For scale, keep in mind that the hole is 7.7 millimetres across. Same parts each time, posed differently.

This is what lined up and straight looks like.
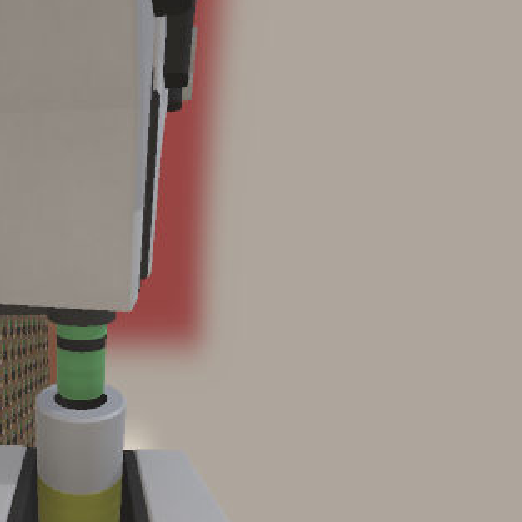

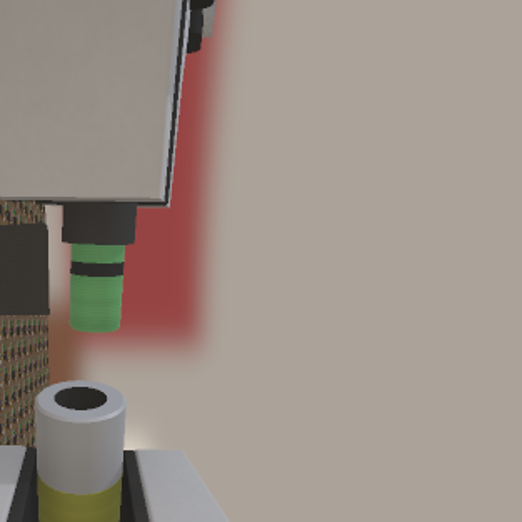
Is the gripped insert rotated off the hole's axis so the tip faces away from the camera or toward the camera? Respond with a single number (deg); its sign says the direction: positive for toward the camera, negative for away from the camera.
2

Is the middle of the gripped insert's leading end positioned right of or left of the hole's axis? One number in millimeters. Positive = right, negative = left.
1.8

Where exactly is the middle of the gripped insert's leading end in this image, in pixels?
(94, 326)

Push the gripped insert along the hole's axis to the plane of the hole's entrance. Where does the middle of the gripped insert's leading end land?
(92, 398)

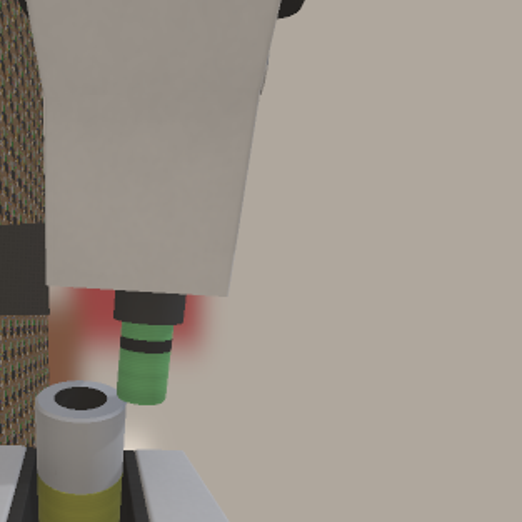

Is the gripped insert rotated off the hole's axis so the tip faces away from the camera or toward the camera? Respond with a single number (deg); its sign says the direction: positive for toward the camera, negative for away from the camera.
7

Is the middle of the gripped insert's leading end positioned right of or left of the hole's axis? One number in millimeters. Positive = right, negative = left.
8.4

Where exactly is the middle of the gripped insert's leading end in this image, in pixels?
(140, 397)

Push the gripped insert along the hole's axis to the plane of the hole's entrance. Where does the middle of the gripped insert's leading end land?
(140, 404)
